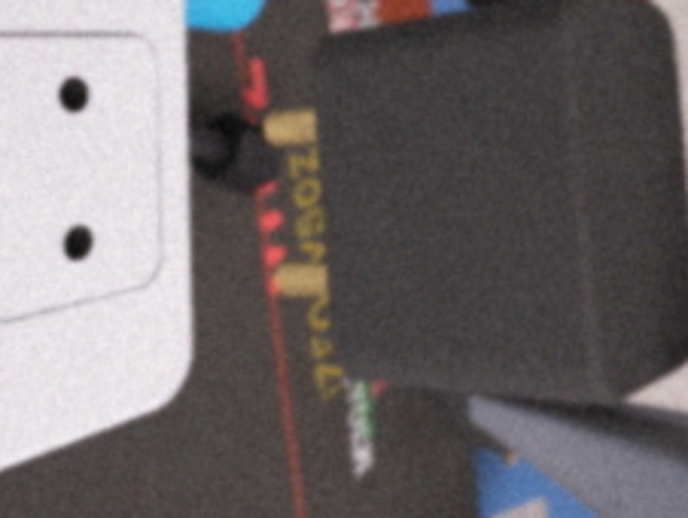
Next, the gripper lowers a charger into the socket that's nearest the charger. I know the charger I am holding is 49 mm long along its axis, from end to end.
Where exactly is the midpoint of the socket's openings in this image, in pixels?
(76, 169)
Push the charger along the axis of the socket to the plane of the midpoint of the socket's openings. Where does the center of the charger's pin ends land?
(170, 190)
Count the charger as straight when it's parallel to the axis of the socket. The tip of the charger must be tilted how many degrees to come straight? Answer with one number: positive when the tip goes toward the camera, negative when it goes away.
+3°
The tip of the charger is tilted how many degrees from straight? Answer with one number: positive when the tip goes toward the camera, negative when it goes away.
-3°
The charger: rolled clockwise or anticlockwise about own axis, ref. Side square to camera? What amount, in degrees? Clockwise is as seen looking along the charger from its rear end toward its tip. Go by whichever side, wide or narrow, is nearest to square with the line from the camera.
3° anticlockwise
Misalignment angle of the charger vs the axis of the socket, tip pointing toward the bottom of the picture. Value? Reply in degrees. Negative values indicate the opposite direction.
6
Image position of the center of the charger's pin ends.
(279, 202)
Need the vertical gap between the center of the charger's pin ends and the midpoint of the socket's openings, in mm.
20.6
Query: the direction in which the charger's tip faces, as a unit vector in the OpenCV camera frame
[-0.78, 0.10, 0.61]
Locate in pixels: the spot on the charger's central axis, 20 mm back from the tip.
(403, 197)
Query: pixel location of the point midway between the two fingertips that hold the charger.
(480, 187)
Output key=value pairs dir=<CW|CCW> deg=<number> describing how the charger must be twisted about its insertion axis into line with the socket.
dir=CCW deg=3
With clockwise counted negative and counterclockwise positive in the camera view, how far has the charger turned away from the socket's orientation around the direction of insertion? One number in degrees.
-3°
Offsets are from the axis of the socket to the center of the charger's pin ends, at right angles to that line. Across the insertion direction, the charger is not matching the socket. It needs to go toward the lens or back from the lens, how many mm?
Toward the lens, 16.2 mm.
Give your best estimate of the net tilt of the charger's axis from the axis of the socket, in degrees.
7
